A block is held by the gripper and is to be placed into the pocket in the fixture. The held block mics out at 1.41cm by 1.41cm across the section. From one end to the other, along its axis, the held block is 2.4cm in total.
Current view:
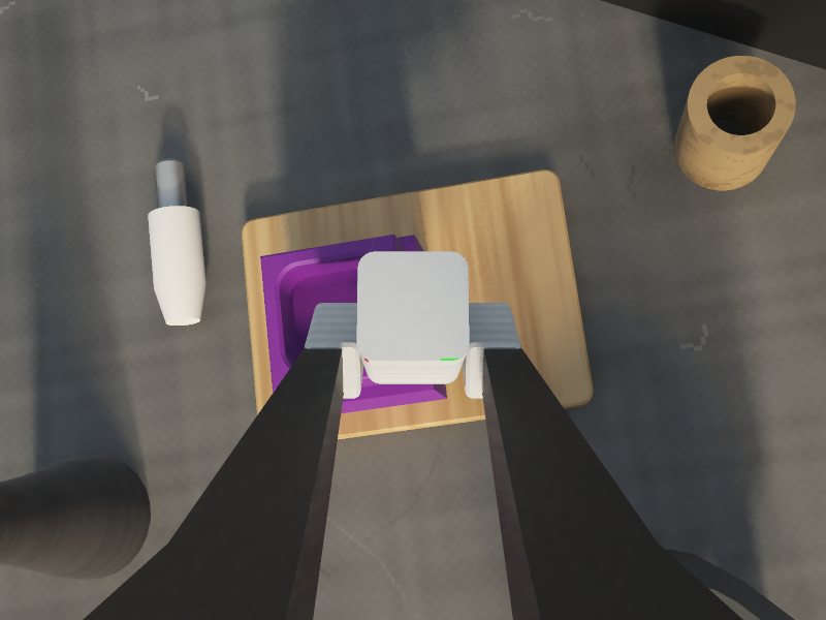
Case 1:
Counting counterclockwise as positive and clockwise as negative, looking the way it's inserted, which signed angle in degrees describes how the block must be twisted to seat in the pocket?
7°
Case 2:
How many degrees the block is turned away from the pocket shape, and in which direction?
7° clockwise
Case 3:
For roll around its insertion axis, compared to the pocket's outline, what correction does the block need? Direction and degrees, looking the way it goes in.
Counterclockwise 7°
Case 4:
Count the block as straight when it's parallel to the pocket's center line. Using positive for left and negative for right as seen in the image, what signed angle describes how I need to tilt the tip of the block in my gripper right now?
-9°
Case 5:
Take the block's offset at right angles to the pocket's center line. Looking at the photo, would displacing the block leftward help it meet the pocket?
Yes
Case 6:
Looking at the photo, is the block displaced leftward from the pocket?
No
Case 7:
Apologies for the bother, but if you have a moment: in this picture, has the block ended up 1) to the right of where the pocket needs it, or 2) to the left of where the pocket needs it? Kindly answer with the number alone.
1
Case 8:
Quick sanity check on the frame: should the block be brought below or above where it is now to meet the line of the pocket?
Above
